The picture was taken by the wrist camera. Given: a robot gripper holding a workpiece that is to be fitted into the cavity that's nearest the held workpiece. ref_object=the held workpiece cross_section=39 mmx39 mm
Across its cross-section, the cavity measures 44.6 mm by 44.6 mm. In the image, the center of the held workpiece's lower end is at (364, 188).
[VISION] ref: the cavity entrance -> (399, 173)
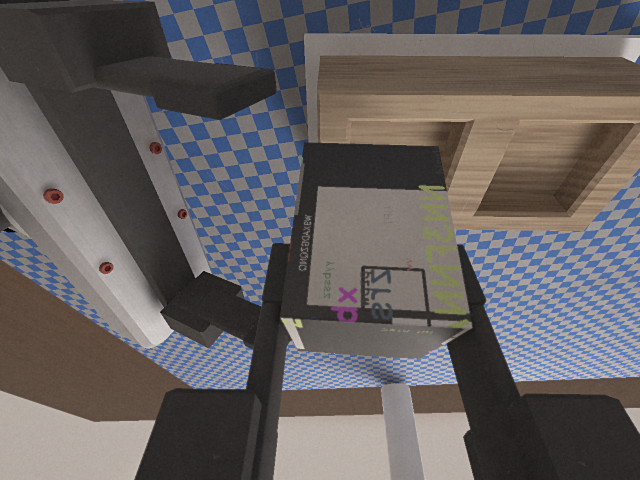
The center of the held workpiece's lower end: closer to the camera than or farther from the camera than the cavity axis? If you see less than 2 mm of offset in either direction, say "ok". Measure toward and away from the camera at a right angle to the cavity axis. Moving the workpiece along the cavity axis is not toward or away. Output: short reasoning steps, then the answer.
Leading end at (364, 188), cavity at (399, 173)
Gap along the axis ≈ 26.8 mm
Pushed straight in, it lands at (359, 149)
Its miss has a component of 33.6 px closer to the camera
Scale that way ≈ 2.04 px/mm
Offset = 33.6 / 2.04 = 16.5 mm
=> closer
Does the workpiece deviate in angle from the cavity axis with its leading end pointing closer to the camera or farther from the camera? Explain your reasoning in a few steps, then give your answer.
If it were straight, the workpiece would be seen about 36° from end-on
It's seen about 49° from end-on
Its tail end leans 49 - 36 = 13° farther from the camera, so its leading end points closer to the camera
=> closer
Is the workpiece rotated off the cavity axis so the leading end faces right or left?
right
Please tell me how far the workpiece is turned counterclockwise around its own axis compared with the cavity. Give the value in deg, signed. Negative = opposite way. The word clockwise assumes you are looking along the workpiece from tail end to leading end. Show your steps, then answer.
Across its leading end, its midline runs from (308, 186) to (420, 190)
Matched to the cavity, that would run from (308, 185) to (420, 190)
So it's rolled about 0°
=> 0
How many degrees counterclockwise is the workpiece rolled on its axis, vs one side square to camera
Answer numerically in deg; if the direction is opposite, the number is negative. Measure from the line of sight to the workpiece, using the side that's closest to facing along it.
-6
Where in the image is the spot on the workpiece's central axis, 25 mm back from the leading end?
(364, 250)
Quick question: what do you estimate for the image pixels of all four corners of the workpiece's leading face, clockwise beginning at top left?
(304, 141), (438, 145), (407, 221), (311, 217)
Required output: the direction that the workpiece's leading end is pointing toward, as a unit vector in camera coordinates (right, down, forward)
[0.06, -0.87, 0.49]
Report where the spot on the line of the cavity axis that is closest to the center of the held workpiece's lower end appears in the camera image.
(410, 213)
